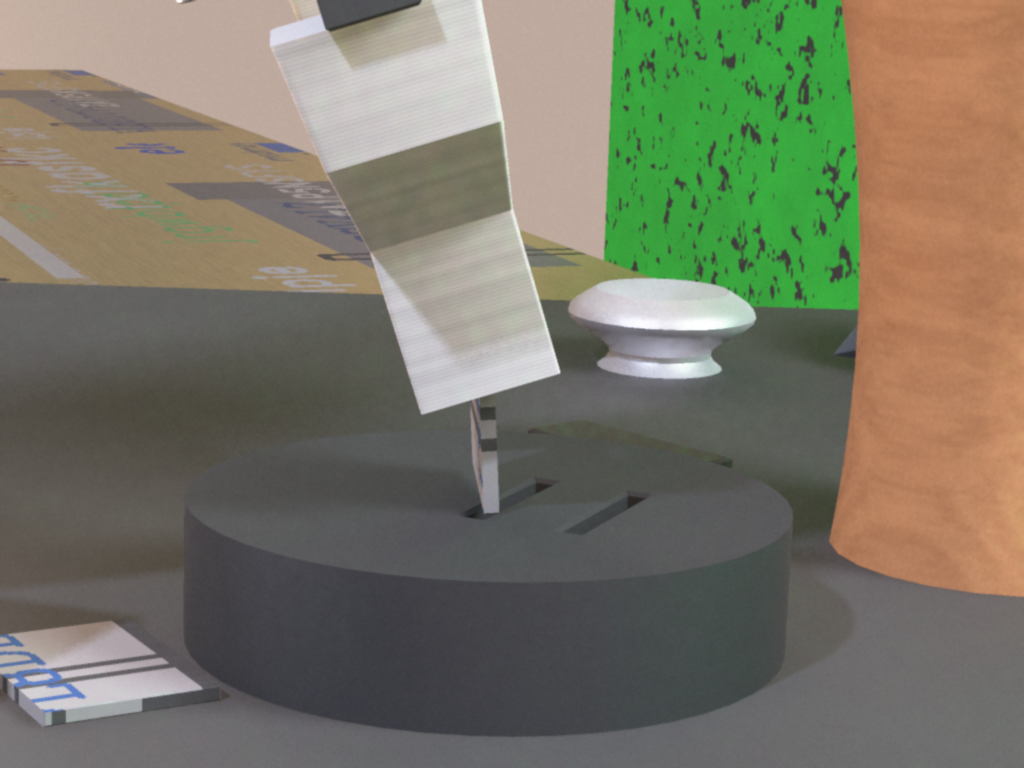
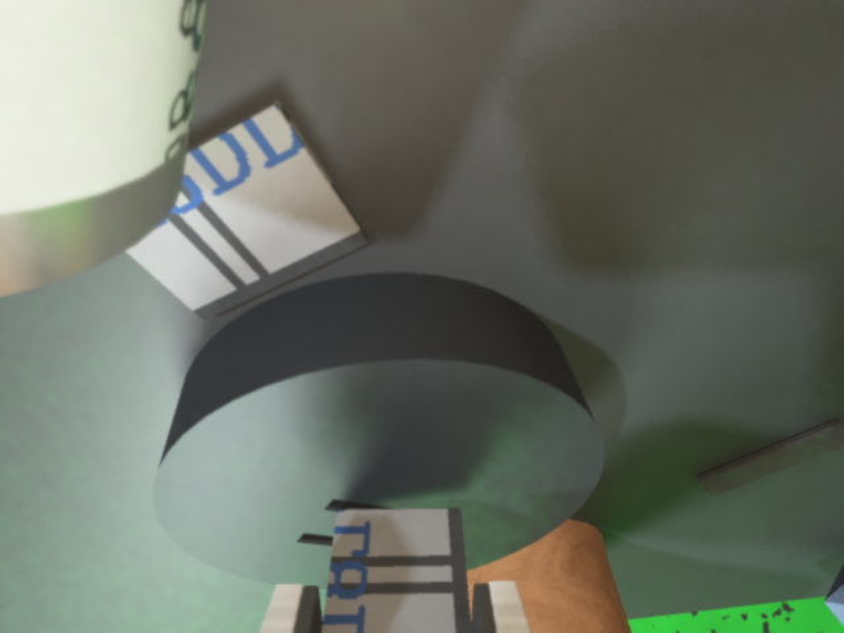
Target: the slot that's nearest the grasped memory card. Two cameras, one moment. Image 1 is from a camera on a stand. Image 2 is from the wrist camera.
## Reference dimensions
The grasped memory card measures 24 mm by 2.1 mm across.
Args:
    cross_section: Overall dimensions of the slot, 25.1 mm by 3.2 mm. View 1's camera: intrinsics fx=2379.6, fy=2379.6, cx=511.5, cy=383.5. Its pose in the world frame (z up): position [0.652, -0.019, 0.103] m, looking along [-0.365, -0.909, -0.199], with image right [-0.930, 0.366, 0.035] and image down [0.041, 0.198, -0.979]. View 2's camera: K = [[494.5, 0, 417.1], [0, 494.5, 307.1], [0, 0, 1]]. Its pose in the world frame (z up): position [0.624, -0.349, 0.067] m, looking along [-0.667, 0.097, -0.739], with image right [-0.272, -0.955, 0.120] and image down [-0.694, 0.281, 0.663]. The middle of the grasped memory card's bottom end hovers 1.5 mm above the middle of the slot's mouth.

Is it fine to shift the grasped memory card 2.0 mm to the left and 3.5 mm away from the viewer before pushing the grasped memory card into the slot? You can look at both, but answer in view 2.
No. Swing the grasped memory card's rear end 6° to the right and 4° away from the viewer, pivoting on its leading end. Roll it 30° clockwise, as seen from its rear end. Then make that move, and guide it straight in.
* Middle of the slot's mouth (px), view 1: (510, 497)
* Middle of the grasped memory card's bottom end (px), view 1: (484, 484)
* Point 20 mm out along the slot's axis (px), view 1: (515, 359)
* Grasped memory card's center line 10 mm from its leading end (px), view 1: (482, 417)
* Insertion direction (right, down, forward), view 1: [-0.03, 0.98, 0.20]
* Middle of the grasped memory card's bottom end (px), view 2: (399, 511)
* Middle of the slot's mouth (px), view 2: (389, 513)
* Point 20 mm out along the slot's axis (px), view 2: (398, 626)
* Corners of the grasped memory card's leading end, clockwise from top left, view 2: (337, 509), (460, 507), (460, 513), (338, 515)
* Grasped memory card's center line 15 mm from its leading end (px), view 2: (397, 593)
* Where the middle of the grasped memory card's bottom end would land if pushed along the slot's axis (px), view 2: (398, 504)
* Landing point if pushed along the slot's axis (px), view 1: (484, 494)

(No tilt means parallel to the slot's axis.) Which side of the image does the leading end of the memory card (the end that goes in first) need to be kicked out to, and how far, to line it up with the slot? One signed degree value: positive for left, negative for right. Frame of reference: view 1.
4°
